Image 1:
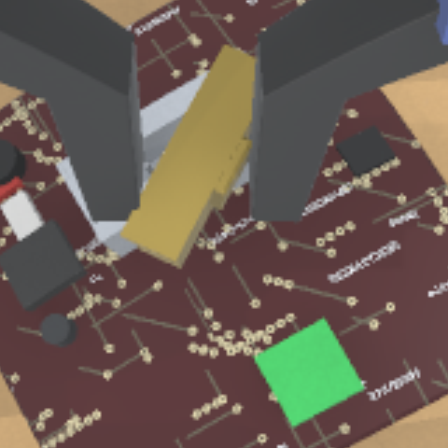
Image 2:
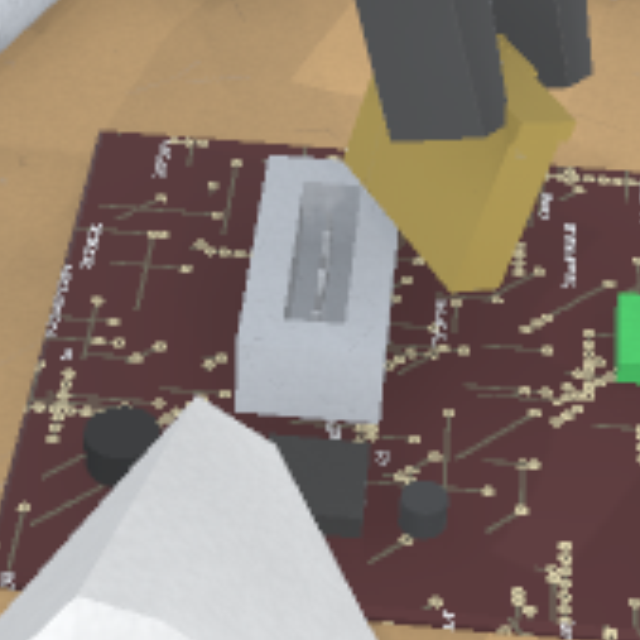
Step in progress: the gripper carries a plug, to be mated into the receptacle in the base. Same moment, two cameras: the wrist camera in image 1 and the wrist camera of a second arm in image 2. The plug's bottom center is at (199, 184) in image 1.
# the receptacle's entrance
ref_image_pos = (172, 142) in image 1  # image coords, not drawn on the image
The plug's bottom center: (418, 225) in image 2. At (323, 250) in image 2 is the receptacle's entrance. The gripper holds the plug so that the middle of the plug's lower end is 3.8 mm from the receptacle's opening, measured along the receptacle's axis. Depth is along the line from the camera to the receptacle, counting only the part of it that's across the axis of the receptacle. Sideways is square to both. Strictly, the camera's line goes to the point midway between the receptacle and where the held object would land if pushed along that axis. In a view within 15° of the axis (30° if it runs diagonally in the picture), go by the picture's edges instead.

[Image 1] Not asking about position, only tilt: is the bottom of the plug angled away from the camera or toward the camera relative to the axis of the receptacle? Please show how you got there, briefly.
Bottom at (199, 184)
10 mm back along its center line: (200, 167)
If it were straight, that would be at (180, 155)
The difference has a component of 19.1 px toward the camera
At about 8.14 px/mm, that's 19.1 / 8.14 = 2.3 mm
Its upper end leans asin(2.3 / 10) = 13° that way, so its bottom points away from the camera
Answer: Away
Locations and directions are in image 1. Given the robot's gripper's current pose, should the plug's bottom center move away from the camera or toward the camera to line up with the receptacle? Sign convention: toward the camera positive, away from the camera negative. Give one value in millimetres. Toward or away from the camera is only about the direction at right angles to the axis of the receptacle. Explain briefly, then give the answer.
Image 1: bottom at (199, 184), receptacle at (172, 142)
Image 2: bottom at (418, 225), receptacle at (323, 250)
Let g be the gap along the axis, d the offset away from image 1's camera, and s the offset to the right in image 1
s ≈ -0.1 mm
In image 1 it looks -6.1 mm out along the axis: 0.45 g + 0.89 d = -6.1
In image 2 it looks 2.7 mm out along the axis: 0.78 g + 0.03 d + 0.62 s = 2.7
Solving: g = 3.9 mm, d = -8.8 mm
Answer: -8.8
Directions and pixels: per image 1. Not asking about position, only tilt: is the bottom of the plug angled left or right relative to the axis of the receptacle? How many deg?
Left, 6 deg
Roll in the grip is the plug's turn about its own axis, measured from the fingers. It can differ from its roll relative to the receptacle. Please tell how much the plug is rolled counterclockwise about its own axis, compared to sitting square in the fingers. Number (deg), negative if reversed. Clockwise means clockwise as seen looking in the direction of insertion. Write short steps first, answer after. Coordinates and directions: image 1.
Across its bottom, its midline runs from (179, 175) to (220, 194)
Square in the fingers, that would run from (176, 184) to (222, 184)
So it's rolled about 27° clockwise
Answer: -27
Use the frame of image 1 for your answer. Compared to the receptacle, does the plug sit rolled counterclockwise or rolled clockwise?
Counterclockwise
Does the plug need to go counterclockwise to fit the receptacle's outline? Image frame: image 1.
No
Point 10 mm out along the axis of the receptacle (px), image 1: (152, 112)
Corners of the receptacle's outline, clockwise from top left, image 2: (304, 181), (361, 185), (345, 324), (283, 319)
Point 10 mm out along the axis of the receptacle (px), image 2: (328, 164)
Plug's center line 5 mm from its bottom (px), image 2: (434, 181)
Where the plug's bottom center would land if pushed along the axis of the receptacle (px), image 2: (415, 257)
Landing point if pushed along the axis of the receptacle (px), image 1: (205, 194)
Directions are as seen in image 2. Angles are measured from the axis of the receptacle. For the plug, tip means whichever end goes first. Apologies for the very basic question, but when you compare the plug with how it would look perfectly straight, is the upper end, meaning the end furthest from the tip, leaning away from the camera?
Yes
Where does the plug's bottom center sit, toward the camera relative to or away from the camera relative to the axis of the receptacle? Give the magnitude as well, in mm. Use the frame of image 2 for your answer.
Toward, 0.3 mm
